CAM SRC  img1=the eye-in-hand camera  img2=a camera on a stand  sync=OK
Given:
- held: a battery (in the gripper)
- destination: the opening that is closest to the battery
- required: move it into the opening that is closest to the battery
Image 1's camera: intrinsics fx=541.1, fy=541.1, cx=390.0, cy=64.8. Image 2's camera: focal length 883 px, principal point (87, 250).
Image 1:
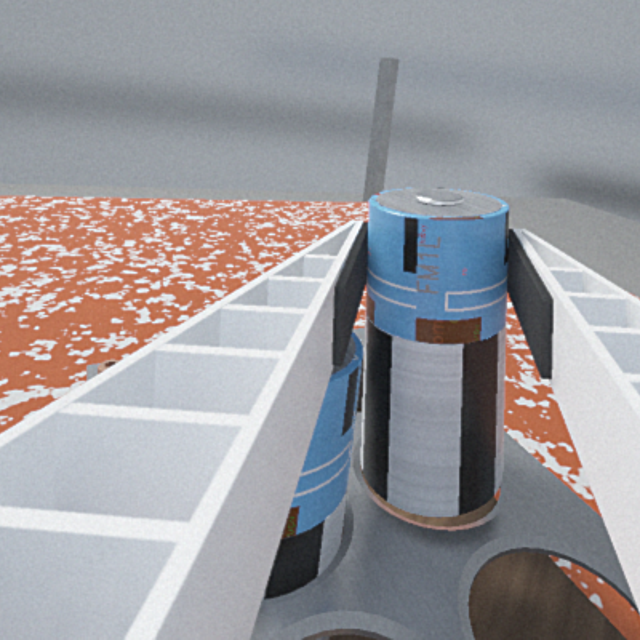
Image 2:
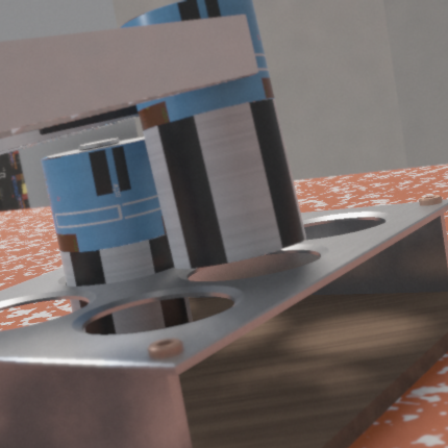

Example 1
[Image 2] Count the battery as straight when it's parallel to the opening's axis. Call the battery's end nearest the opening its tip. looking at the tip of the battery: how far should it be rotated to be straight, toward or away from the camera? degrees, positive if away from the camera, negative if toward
+4°

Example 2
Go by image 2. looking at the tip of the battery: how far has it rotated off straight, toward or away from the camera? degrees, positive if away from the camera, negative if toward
-4°

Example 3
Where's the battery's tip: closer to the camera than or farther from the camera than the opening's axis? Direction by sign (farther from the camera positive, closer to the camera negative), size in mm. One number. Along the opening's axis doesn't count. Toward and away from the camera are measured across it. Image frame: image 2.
-1

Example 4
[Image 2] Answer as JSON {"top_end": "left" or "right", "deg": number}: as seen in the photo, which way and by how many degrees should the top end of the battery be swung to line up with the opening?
{"top_end": "right", "deg": 3}

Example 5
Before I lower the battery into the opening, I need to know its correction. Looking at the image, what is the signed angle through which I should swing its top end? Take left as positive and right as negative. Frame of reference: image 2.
-3°

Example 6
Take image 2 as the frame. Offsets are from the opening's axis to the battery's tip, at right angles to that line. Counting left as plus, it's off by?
3 mm
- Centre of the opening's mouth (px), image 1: (430, 465)
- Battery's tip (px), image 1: (431, 462)
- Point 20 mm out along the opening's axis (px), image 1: (439, 380)
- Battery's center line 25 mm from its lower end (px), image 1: (434, 354)
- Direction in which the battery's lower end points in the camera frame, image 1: [-0.03, 1.00, -0.03]
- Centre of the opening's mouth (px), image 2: (252, 261)
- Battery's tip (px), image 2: (240, 254)
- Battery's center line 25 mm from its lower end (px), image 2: (217, 155)
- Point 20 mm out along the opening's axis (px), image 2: (238, 183)
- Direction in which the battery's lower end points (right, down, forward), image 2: [0.24, 0.97, 0.06]
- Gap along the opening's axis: 3 mm
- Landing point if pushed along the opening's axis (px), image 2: (241, 264)
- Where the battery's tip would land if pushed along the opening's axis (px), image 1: (429, 473)
